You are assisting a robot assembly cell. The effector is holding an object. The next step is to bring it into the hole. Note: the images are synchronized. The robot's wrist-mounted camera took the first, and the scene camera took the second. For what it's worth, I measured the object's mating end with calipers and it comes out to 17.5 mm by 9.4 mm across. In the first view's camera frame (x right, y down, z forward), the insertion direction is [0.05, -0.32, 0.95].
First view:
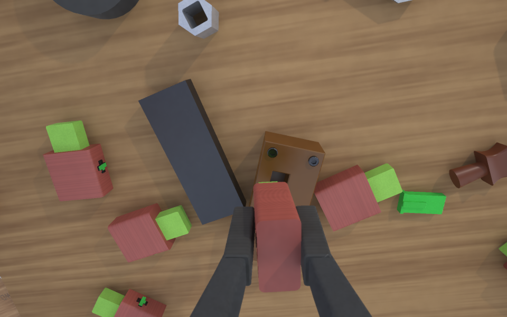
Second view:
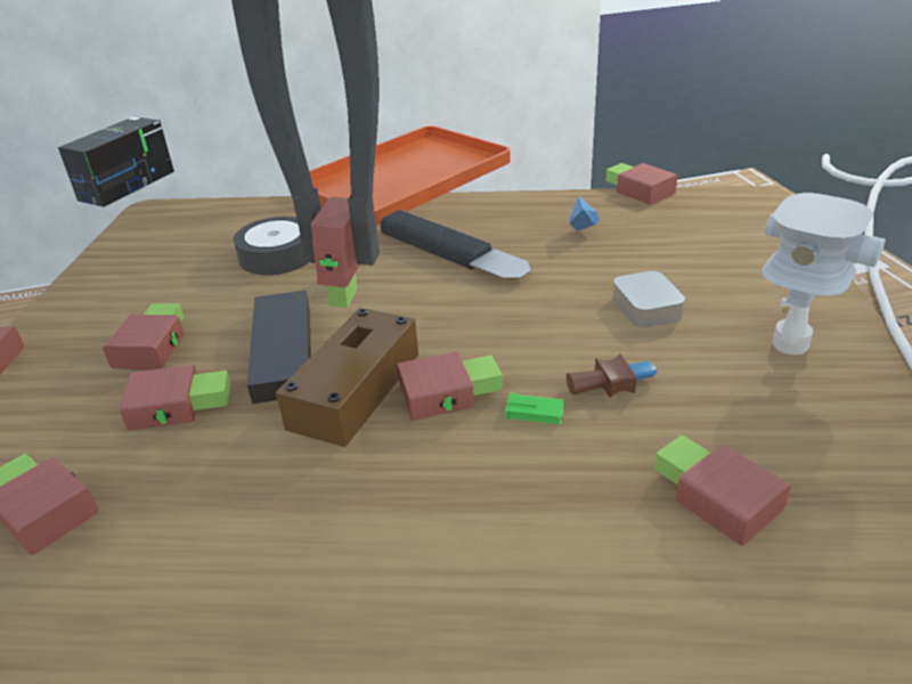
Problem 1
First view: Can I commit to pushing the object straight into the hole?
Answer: Not yet. Swing the object's rear end 4.6 deg to the left, pivoting on its tip. Twist it 14.0 deg clockwise, as seen from its rear end. Move the object 5 mm to the right and 4 mm further from the camera. Then guide it straight in.
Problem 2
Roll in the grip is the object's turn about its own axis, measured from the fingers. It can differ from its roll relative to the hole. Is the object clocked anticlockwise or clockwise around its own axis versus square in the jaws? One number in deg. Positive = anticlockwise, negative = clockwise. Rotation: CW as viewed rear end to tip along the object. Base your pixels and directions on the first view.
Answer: 0.0
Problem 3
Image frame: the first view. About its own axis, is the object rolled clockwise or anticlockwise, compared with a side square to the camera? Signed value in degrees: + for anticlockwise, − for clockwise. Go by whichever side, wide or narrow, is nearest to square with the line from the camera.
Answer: -7.9
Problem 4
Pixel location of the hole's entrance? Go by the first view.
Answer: (277, 187)
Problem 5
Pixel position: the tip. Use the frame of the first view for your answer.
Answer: (268, 196)
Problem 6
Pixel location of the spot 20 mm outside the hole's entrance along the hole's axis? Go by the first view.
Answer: (278, 202)
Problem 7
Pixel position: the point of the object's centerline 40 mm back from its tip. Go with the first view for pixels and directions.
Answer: (276, 243)
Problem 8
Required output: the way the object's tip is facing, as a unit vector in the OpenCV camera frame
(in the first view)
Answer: [-0.03, -0.33, 0.94]
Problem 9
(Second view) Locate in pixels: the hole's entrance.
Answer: (356, 336)
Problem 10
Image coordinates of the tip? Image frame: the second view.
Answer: (343, 298)
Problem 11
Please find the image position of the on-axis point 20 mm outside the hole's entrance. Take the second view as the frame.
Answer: (351, 303)
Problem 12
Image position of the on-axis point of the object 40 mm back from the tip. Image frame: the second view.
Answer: (337, 228)
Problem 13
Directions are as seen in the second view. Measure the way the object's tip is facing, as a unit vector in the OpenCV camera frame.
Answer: [-0.03, 0.80, 0.60]
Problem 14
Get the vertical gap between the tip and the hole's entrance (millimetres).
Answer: 20 mm
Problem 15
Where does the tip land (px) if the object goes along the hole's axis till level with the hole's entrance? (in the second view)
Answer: (348, 331)
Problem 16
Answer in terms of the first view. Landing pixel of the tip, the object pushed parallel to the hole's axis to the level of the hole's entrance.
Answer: (268, 181)
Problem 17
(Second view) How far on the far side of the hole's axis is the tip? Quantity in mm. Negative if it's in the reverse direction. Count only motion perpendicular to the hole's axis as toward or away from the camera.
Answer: +5
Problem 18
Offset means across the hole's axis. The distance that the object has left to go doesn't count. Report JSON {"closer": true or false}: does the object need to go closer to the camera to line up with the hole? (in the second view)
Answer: {"closer": true}
